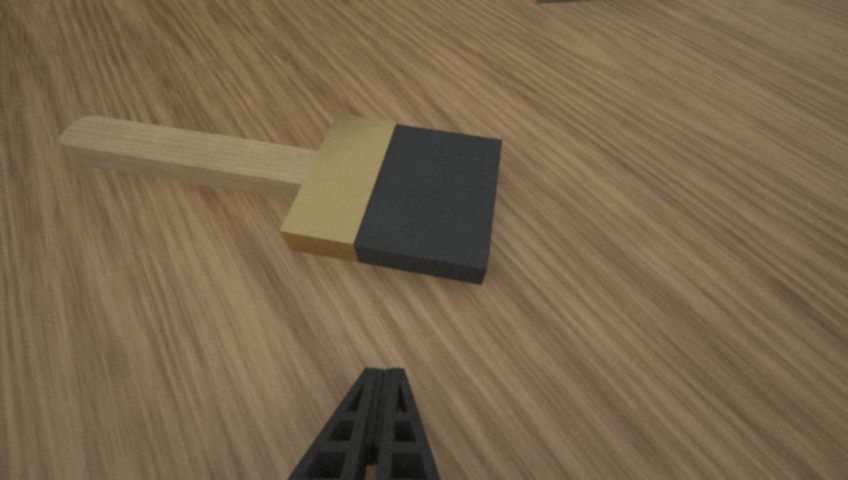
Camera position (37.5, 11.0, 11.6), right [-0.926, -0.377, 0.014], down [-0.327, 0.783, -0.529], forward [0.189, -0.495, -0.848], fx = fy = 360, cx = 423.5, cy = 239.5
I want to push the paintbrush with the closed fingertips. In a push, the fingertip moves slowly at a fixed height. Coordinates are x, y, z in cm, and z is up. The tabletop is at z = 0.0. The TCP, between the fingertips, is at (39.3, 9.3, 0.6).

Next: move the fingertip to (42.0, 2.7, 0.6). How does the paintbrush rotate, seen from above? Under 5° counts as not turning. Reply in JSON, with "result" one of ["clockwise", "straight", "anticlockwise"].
{"result": "anticlockwise"}

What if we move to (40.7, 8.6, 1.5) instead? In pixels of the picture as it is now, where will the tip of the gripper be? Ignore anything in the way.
(347, 323)
